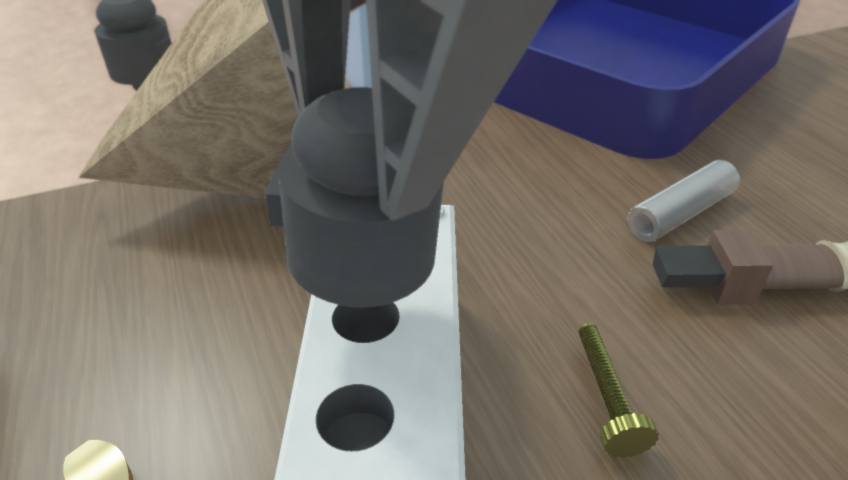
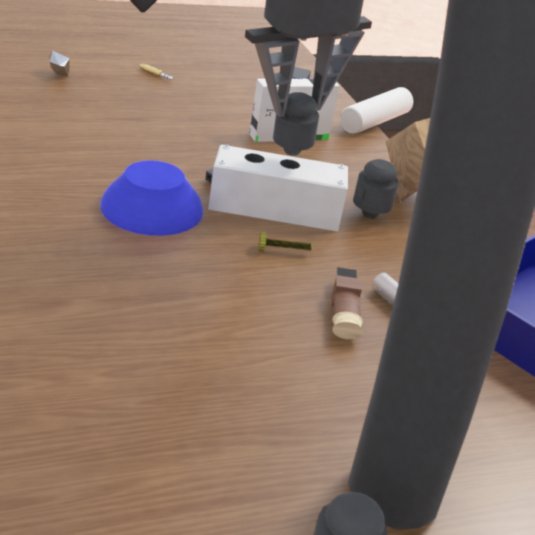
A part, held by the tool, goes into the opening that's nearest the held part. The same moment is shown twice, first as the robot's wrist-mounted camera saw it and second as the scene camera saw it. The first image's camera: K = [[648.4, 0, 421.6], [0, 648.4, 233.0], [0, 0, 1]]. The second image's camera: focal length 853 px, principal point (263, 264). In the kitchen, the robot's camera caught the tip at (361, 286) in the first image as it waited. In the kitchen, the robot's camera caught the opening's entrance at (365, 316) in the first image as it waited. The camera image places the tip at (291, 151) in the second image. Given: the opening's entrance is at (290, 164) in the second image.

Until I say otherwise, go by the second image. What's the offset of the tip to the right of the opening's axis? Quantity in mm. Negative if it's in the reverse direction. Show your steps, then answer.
Tip at (291, 151), opening at (290, 164)
Gap along the axis ≈ 10.7 mm
Pushed straight in, it lands at (289, 163)
Its miss has a component of 0.3 px to the left
Scale that way ≈ 1.27 px/mm
Offset = 0.3 / 1.27 = 0.2 mm
So: -0.2
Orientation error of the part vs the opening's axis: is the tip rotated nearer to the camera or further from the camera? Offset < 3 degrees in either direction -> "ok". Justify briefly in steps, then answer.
If it were straight, the part would be seen about 64° from end-on
It's seen about 60° from end-on
Its tail end leans 64 - 60 = 4° nearer to the camera, so its tip points further from the camera
So: further
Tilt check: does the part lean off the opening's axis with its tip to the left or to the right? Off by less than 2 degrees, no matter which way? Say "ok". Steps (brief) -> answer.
Tip at (291, 151)
30 mm back along its center line: (297, 117)
If it were straight, that would be at (298, 116)
The difference has a component of 0.9 px to the left
At about 1.32 px/mm, that's 0.9 / 1.32 = 0.7 mm
Its tail end leans asin(0.7 / 30) = 1° that way, so its tip points to the right
So: ok
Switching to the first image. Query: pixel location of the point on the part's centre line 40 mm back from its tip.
(362, 141)
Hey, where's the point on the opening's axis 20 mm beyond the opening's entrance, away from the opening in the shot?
(360, 256)
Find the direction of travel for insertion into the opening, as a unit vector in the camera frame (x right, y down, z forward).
[0.00, 0.77, 0.64]
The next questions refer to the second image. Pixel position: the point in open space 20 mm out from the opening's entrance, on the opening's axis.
(294, 141)
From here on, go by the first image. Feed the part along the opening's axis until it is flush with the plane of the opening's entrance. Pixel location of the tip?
(364, 317)
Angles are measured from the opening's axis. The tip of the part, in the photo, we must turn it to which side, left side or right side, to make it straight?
right
